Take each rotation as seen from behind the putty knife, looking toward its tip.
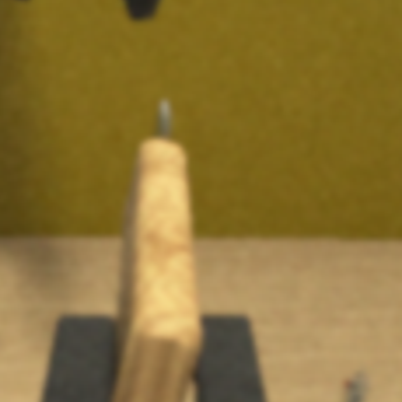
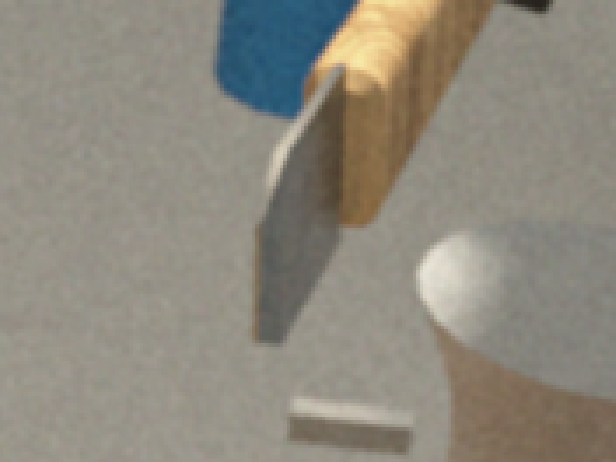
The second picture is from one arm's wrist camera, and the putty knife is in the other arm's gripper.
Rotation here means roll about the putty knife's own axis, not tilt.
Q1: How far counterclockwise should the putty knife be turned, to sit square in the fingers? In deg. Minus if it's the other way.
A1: 13
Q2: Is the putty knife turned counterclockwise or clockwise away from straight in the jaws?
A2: clockwise
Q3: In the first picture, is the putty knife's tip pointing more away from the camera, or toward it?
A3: away
